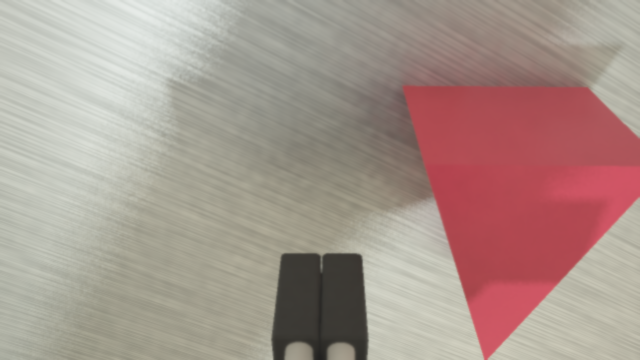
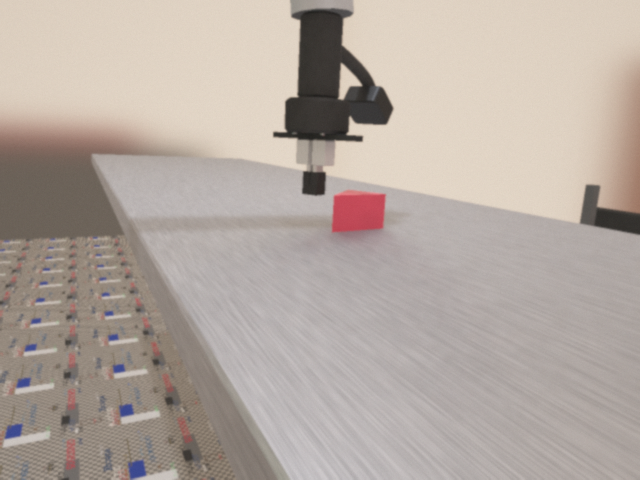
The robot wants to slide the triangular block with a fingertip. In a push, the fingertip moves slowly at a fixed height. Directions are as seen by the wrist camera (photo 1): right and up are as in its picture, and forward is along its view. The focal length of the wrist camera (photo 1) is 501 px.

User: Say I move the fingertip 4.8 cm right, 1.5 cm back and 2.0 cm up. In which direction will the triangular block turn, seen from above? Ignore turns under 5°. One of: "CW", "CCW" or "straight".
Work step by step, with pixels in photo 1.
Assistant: The push goes from (321, 277) to (555, 195).
In photo 1, it goes mostly right.
The center of mass is at (497, 195). Projected to the push's height, it's at (513, 229).
The push's line passes above the center of mass.
Pushing right, above the center of mass, turns it clockwise.
Answer: CW

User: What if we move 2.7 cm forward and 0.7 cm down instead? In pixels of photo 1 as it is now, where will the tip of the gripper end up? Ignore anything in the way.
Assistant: (321, 282)

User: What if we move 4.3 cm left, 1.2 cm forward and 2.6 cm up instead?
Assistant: (155, 169)

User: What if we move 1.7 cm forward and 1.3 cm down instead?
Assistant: (321, 311)

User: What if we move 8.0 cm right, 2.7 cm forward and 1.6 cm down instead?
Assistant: (598, 315)
